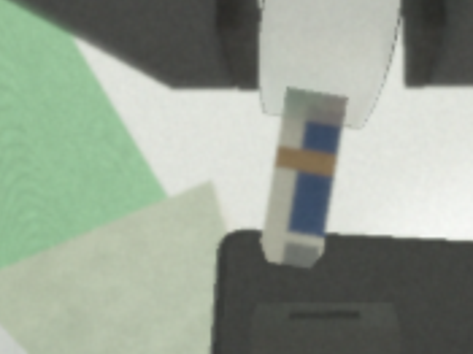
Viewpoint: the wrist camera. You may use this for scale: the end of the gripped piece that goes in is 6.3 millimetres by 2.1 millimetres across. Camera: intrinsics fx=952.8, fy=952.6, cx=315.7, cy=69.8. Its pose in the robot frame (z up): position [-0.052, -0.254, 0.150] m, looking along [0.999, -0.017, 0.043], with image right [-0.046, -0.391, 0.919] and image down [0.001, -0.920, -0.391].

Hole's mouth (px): (324, 315)
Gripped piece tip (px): (289, 263)
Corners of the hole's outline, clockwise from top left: (290, 311), (359, 311), (360, 318), (288, 319)
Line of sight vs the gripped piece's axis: 79°
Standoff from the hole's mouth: 5.3 mm
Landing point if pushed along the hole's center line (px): (289, 315)
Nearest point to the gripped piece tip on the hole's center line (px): (324, 263)
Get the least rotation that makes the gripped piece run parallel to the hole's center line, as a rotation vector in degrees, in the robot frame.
[-10, 0, 0]
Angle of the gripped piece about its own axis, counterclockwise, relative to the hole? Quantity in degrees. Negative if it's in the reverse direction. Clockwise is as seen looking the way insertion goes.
0
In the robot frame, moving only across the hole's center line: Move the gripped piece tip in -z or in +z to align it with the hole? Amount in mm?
+z, 3.3 mm
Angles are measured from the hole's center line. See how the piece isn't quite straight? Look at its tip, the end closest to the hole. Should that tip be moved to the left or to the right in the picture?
Right
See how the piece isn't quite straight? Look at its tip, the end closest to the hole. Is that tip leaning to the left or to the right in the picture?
Left
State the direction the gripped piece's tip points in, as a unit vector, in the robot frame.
[0.00, -0.84, -0.54]
